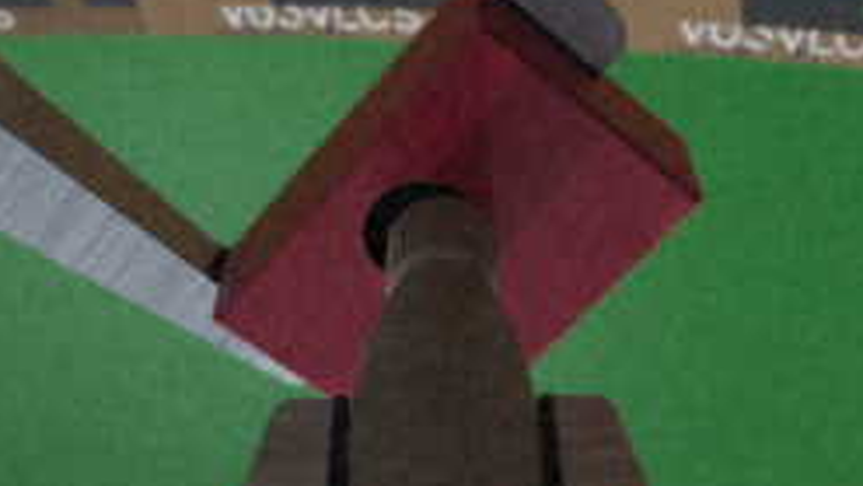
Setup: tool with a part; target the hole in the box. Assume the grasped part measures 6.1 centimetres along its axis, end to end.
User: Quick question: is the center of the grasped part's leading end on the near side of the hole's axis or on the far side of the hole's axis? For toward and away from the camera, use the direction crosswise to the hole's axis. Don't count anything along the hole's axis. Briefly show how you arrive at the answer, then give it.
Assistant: Tip at (442, 241), hole at (421, 234)
Gap along the axis ≈ 0.2 mm
Pushed straight in, it lands at (442, 240)
Its miss has a component of 6.5 px to the far side
Scale that way ≈ 8.21 px/mm
Offset = 6.5 / 8.21 = 0.8 mm
=> Far side

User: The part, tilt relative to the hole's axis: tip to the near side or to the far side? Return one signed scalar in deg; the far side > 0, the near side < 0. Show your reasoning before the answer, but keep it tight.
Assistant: Tip at (442, 241)
30 mm back along its center line: (443, 407)
If it were straight, that would be at (443, 404)
The difference has a component of 2.7 px to the far side
At about 9.13 px/mm, that's 2.7 / 9.13 = 0.3 mm
Its rear end leans asin(0.3 / 30) = 1° that way, so its tip points to the near side
=> -1
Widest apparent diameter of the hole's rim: 115 px
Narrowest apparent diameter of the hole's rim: 100 px
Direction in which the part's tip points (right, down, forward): [0.00, -0.59, 0.80]
